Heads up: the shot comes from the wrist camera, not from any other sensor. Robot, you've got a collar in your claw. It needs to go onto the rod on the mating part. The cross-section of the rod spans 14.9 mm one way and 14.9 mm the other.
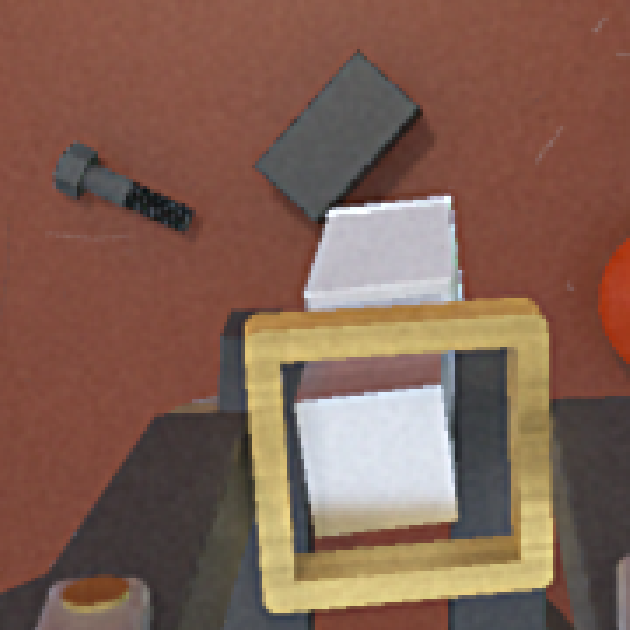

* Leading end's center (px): (399, 441)
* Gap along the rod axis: 2.3 mm
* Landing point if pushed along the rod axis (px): (399, 433)
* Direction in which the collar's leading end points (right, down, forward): [-0.18, -0.28, 0.94]
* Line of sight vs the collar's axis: 20°
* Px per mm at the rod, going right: 9.8
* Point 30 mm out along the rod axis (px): (365, 591)

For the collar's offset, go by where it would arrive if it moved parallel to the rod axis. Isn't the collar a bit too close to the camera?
Yes
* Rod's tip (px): (378, 462)
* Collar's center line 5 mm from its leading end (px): (403, 458)

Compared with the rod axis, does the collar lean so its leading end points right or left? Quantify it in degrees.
Left, 6°

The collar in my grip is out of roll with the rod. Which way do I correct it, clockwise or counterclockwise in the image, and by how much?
Counterclockwise, by 5°.

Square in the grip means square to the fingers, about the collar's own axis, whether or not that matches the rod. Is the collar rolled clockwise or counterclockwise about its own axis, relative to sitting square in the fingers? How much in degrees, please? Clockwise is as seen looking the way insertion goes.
0°
